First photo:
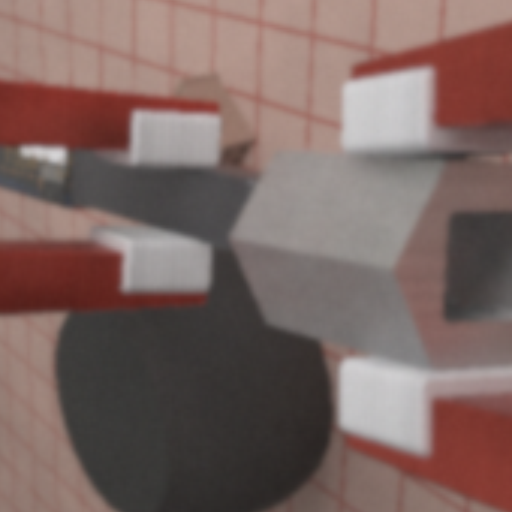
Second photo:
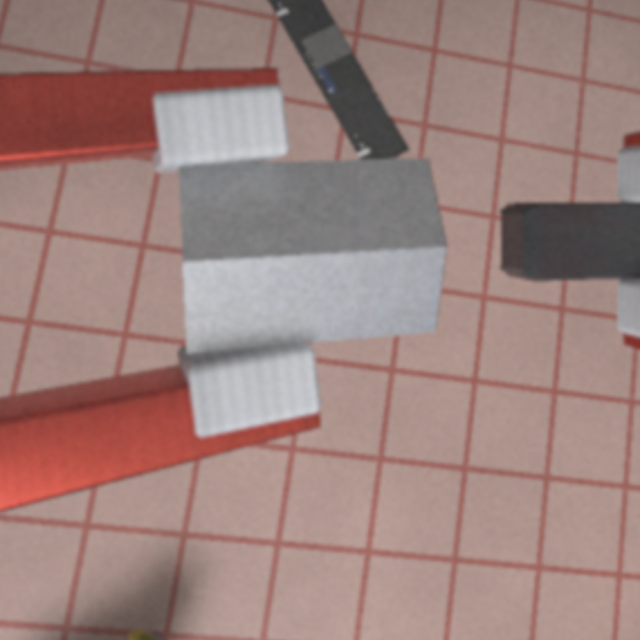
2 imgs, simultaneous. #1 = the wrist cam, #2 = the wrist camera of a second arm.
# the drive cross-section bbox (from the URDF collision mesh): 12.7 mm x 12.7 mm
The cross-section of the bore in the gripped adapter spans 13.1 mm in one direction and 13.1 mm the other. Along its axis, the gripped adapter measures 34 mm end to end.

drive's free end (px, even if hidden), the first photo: (284, 219)
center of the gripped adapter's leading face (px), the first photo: (311, 236)
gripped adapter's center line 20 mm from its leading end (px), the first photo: (405, 252)
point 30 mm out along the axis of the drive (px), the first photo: (405, 247)
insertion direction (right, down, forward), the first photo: [-0.40, -0.12, 0.91]
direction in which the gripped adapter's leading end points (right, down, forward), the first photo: [-0.43, -0.08, 0.90]
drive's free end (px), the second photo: (510, 240)
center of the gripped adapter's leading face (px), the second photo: (419, 243)
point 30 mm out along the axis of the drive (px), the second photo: (332, 243)
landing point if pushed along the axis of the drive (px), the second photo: (529, 241)
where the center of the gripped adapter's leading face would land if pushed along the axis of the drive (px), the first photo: (245, 220)
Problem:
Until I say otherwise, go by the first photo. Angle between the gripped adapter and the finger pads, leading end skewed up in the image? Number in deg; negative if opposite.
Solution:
4.6
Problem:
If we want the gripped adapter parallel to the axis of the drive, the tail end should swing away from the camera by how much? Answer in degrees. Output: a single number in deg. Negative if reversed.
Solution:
-1.3
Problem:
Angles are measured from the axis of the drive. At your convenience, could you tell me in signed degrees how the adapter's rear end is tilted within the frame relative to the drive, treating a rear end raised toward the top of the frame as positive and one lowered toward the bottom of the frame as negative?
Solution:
+2.7°
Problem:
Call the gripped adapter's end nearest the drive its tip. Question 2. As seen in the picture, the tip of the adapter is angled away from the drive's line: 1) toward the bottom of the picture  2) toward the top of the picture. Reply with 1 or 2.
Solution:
1
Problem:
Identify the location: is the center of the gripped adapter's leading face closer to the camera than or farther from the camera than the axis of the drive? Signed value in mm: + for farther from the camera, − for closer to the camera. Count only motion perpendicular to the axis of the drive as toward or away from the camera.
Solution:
-7.3
